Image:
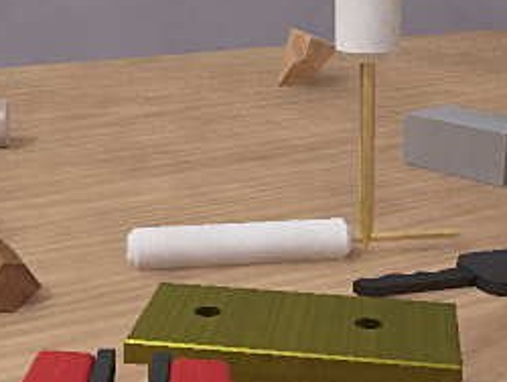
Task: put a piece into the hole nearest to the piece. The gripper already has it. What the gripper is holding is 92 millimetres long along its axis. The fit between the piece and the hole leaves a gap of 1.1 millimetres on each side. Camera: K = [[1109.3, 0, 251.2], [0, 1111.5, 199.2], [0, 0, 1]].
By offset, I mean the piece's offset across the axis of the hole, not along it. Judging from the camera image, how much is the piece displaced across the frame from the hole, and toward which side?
1.1 mm toward the left
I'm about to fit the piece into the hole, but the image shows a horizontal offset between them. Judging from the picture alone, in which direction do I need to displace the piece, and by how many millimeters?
Right, 1.1 mm.
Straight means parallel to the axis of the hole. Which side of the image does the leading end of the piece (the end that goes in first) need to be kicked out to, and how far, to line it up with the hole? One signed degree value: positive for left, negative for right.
3°
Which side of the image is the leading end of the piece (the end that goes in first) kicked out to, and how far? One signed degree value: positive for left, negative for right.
-3°
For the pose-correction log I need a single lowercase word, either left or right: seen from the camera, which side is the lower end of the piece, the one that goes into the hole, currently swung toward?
right
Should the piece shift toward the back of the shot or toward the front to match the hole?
Toward the front
